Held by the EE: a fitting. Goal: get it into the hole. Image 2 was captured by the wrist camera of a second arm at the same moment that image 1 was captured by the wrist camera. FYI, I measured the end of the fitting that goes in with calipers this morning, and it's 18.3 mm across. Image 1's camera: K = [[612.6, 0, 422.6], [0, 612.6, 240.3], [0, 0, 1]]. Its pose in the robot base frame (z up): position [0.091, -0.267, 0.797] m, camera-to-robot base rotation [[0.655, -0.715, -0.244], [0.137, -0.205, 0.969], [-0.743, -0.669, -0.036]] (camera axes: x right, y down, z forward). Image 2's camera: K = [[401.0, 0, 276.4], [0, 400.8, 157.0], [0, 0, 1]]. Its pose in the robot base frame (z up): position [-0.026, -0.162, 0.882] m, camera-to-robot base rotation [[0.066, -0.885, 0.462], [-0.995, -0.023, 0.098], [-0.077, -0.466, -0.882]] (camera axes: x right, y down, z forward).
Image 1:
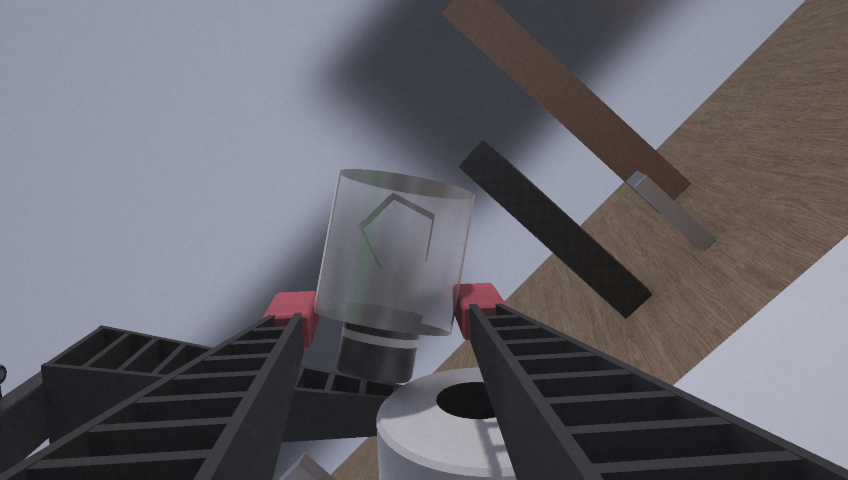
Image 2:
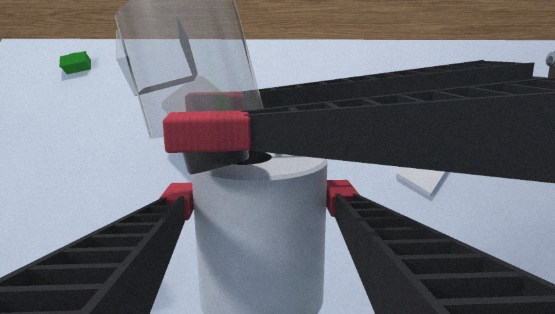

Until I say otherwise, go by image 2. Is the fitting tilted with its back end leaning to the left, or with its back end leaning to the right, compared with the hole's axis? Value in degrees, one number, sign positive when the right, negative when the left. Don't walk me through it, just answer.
-13.1
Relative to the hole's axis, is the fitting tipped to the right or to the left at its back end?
left
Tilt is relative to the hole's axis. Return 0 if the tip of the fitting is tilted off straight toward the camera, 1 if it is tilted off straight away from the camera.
0
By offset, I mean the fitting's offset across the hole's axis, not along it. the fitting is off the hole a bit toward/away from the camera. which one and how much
toward, 23.4 mm
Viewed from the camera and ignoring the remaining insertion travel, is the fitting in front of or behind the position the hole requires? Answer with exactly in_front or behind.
in_front
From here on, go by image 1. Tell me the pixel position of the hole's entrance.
x=476, y=399
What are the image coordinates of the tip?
x=373, y=374
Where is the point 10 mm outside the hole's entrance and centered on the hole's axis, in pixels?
x=476, y=358
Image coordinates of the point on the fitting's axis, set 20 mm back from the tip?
x=388, y=291
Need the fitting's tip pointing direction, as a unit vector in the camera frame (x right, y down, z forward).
[-0.17, 0.98, -0.04]
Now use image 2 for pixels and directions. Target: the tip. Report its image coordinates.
x=219, y=166
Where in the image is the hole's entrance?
x=245, y=157
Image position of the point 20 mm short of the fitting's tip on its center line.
x=200, y=98
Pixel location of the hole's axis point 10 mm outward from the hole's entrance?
x=244, y=129
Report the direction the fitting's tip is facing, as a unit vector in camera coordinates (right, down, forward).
[0.25, 0.96, 0.07]
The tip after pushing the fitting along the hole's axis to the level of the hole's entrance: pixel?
x=219, y=179
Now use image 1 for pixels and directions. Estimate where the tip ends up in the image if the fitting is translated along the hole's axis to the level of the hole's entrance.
x=374, y=389
